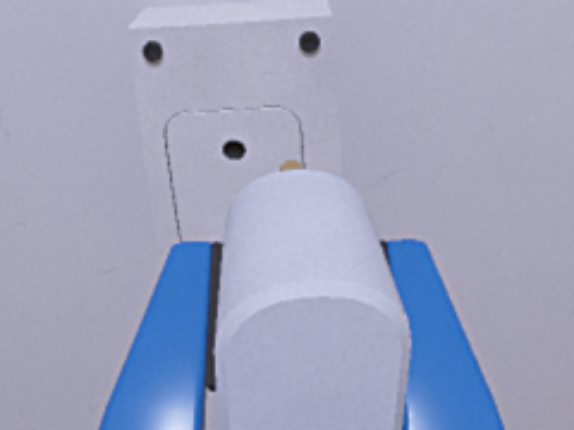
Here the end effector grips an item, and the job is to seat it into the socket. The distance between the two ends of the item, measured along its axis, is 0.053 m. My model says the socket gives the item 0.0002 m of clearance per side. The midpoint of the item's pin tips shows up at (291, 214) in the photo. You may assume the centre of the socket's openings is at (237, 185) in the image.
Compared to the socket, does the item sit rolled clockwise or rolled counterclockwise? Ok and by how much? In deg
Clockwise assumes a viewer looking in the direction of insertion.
4° clockwise

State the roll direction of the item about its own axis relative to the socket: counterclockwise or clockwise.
Clockwise

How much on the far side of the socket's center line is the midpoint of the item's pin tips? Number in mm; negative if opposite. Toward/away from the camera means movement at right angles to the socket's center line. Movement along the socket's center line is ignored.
-13.0

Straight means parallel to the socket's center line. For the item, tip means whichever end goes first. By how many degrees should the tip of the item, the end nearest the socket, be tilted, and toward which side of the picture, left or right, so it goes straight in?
2° to the right

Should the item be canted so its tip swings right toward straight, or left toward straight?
Right

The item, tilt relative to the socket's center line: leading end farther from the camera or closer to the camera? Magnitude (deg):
3° farther

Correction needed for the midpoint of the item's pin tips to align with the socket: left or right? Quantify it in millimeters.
11.4 mm left

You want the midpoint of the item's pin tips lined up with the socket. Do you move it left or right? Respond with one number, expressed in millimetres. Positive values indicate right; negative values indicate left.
-11.4

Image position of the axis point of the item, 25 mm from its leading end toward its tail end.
(299, 285)

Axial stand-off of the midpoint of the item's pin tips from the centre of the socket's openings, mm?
36.4 mm

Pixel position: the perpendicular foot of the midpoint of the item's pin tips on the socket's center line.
(226, 267)

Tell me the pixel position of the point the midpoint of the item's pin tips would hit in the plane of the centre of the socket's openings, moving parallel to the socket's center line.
(289, 139)
